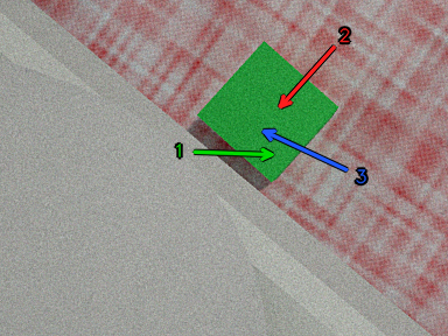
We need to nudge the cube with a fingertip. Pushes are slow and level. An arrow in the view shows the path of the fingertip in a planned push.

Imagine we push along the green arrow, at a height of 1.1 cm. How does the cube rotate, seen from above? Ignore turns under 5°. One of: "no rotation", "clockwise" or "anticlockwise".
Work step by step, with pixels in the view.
The push goes from [194, 152] to [271, 154].
In the view, it goes mostly right.
The center of mass is at [270, 116].
The push's line passes below the center of mass.
Pushing right, below the center of mass, turns it counterclockwise.
Answer: anticlockwise
